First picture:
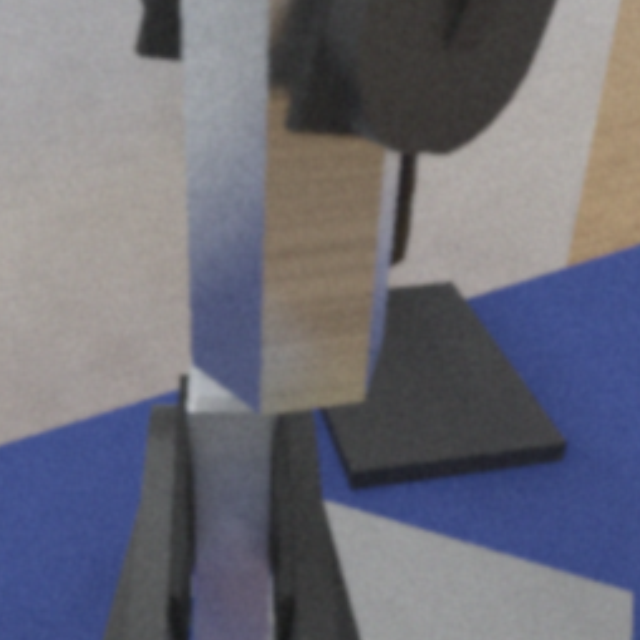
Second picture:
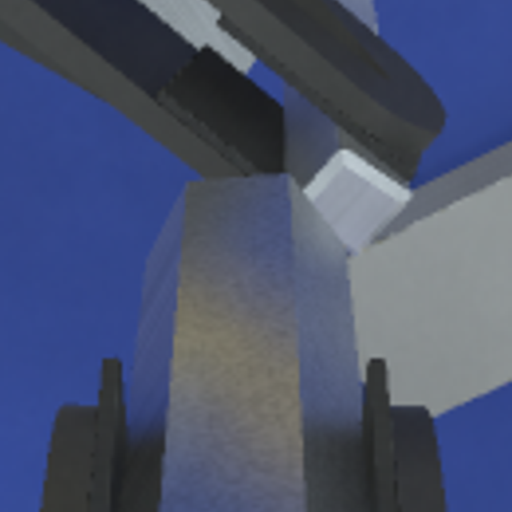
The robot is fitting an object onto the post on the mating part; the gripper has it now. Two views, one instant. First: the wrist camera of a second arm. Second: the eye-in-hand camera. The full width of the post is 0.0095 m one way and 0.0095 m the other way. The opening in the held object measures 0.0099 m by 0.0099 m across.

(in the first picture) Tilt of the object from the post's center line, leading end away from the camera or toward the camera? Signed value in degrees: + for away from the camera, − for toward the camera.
0
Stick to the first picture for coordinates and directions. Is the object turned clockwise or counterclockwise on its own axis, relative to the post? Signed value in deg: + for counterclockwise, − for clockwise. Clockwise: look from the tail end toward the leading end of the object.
12
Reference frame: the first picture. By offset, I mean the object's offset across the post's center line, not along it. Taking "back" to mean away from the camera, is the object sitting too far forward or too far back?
too far forward
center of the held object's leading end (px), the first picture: (288, 354)
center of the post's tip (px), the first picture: (231, 375)
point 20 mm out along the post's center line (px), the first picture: (231, 219)
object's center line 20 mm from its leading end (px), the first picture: (295, 171)
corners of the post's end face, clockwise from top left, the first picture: (197, 353), (266, 353), (268, 398), (195, 398)
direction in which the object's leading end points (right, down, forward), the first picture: [0.00, 0.88, 0.47]
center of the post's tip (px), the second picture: (350, 208)
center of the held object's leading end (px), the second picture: (245, 251)
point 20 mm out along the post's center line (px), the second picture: (364, 321)
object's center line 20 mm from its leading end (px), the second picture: (244, 379)
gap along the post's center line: 10.1 mm
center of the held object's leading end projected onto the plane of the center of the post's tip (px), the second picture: (246, 198)
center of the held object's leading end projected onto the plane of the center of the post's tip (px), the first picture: (285, 433)
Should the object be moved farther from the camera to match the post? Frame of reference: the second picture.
Yes
